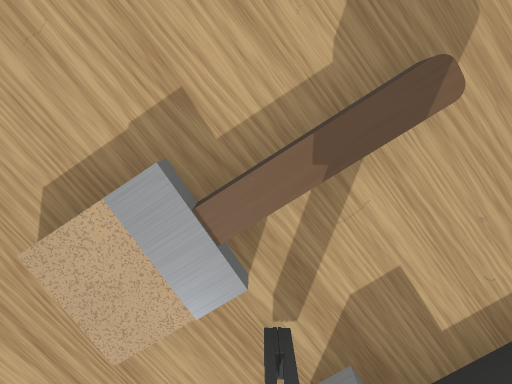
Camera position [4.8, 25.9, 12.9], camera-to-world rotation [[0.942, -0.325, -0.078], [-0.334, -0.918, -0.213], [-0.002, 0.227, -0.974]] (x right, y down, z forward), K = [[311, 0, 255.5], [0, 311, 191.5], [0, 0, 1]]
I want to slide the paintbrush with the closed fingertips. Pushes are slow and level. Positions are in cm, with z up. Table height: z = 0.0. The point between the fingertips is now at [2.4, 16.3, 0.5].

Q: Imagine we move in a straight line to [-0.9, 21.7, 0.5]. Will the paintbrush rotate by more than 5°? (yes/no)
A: yes
